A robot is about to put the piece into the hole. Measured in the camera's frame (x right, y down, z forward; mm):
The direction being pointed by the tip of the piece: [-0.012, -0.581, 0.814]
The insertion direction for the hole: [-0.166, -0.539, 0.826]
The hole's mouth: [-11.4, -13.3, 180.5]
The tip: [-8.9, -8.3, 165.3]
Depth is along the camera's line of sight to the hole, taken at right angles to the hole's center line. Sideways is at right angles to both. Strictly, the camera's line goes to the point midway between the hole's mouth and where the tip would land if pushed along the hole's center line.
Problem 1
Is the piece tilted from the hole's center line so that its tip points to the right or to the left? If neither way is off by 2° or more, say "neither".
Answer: Right
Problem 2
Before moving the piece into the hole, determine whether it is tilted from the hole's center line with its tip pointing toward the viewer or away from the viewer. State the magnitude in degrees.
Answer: Toward, 1°
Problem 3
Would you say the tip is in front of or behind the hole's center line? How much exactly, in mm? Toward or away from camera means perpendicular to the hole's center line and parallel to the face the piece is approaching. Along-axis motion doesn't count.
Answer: In front, 4.0 mm
